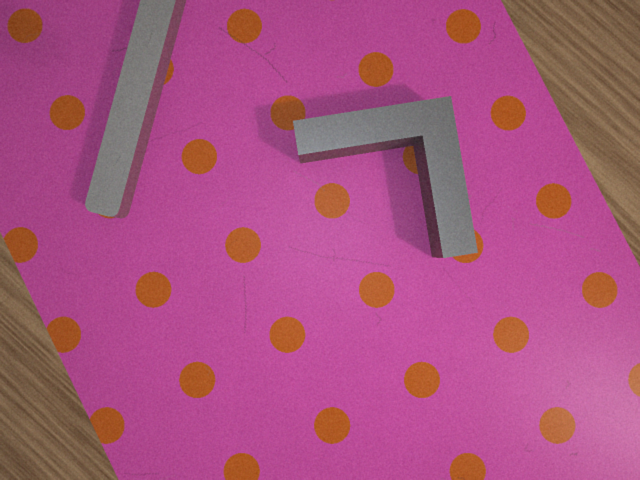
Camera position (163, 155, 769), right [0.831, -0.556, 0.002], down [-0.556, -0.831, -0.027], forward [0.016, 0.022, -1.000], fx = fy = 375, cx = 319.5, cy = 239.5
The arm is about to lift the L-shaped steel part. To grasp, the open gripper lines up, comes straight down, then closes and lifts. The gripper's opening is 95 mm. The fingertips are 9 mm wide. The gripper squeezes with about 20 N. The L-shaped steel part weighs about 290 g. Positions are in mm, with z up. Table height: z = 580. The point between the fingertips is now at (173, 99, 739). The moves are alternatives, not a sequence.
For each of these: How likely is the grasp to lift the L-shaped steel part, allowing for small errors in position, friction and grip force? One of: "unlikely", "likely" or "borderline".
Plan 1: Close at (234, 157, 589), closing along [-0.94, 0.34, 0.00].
likely
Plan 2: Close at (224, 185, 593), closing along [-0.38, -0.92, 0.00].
likely
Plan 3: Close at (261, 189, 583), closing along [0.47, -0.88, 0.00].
unlikely
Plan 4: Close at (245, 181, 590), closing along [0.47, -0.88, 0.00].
unlikely
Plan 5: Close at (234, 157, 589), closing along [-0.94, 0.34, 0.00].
likely
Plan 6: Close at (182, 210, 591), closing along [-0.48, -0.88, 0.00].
borderline
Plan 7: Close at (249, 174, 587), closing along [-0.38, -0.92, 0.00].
unlikely
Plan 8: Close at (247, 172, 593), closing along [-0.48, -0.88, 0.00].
unlikely
